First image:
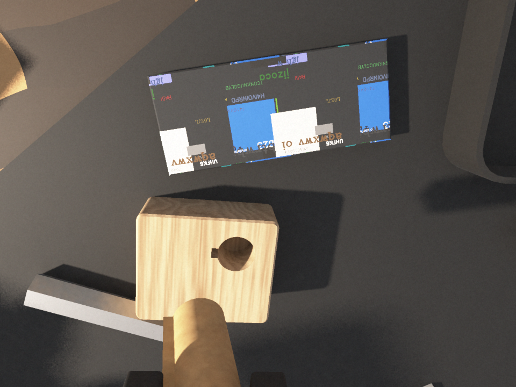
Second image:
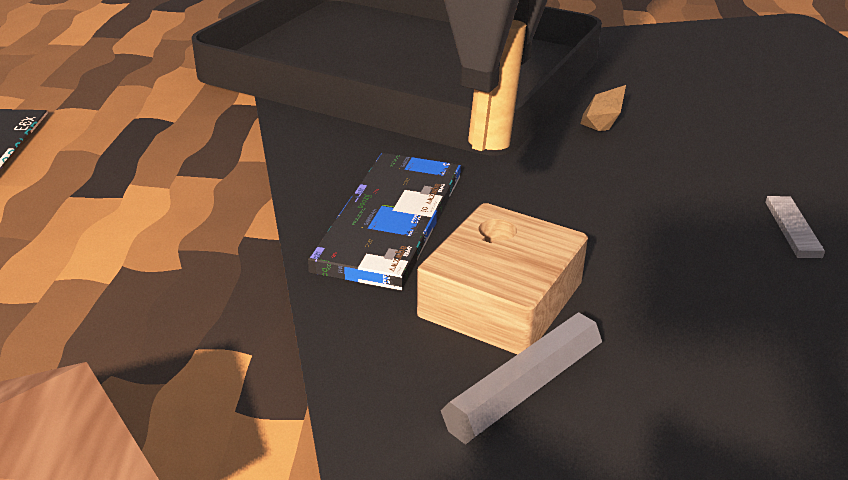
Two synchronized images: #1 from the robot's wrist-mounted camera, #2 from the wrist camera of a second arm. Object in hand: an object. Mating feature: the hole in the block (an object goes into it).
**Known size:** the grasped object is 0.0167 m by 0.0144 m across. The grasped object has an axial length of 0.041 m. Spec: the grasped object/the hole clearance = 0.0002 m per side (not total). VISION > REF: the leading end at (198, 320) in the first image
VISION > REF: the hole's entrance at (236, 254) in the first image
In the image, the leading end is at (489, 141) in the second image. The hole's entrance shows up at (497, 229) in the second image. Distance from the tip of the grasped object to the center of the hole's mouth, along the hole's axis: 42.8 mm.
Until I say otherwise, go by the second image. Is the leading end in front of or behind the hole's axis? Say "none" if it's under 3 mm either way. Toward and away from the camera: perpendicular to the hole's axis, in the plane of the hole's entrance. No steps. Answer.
in front

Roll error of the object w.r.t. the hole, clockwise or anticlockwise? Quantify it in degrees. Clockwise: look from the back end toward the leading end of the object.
anticlockwise, 1 deg

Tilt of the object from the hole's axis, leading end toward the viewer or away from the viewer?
toward

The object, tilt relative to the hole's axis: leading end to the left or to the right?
left

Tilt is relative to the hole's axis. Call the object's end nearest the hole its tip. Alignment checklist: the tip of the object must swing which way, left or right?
right
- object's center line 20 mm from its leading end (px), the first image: (205, 375)
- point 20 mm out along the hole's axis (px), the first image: (238, 281)
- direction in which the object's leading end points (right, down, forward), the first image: [-0.22, -0.31, 0.93]
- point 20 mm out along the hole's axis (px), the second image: (501, 184)
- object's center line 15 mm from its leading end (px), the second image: (494, 100)
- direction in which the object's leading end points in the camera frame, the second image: [-0.08, 0.88, 0.46]
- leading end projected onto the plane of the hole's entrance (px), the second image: (482, 244)
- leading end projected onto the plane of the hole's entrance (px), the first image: (205, 251)

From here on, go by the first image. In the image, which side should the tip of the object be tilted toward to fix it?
Right

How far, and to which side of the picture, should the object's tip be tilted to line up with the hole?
8° to the right
